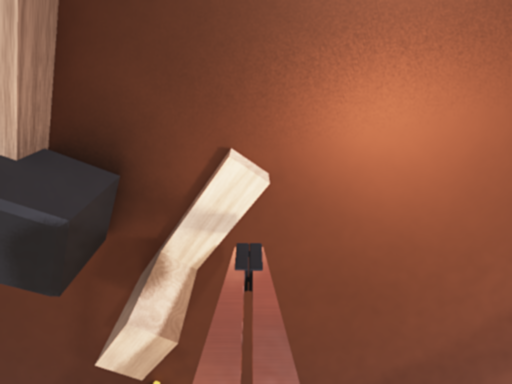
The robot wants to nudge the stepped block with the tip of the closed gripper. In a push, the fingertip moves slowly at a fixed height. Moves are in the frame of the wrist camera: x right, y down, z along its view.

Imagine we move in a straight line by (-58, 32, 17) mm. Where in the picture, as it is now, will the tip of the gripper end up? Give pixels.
(151, 301)

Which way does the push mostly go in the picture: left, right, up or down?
left

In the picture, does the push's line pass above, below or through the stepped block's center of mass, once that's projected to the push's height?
Through it

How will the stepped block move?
It slides along with almost no turn.

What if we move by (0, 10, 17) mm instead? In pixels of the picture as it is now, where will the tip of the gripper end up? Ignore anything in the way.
(249, 263)

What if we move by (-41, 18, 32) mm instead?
(187, 268)

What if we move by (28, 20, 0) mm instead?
(302, 292)

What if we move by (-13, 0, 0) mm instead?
(224, 253)

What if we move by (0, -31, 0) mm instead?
(249, 194)

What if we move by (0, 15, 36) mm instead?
(251, 262)

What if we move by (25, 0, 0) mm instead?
(296, 253)
